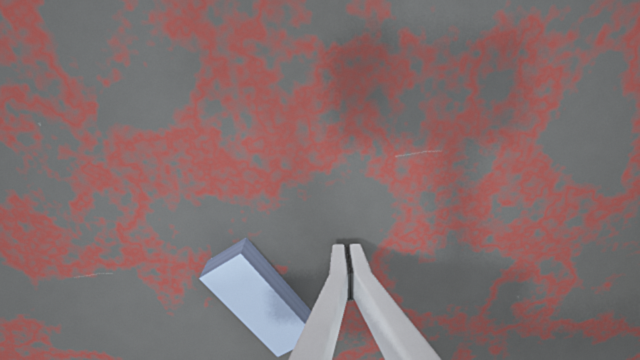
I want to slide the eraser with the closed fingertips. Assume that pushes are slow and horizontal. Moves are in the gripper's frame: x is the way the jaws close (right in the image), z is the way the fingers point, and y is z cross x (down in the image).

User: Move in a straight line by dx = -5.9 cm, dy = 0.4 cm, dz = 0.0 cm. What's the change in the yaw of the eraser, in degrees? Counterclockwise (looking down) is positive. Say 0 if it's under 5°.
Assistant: 38
